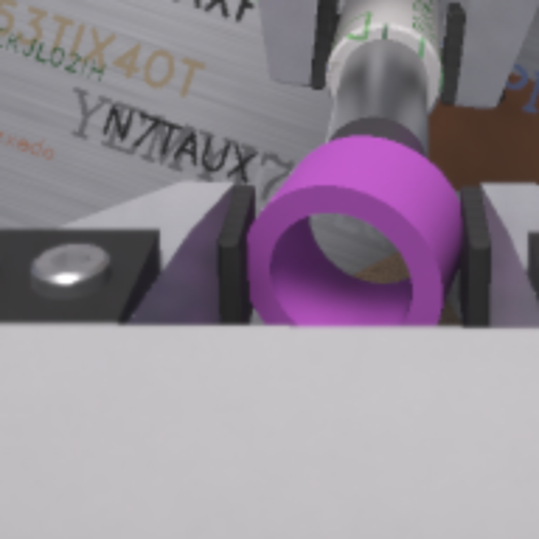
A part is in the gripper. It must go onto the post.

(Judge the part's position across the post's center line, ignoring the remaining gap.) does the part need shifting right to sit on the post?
no

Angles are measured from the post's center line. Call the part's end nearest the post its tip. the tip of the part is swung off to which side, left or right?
right

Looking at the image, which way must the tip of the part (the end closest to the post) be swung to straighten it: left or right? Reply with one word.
left

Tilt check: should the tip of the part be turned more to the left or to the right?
left

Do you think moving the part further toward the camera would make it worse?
No

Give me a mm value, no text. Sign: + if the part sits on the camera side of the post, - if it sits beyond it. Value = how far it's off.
-2.8

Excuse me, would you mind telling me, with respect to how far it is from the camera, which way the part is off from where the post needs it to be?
Too far from the camera
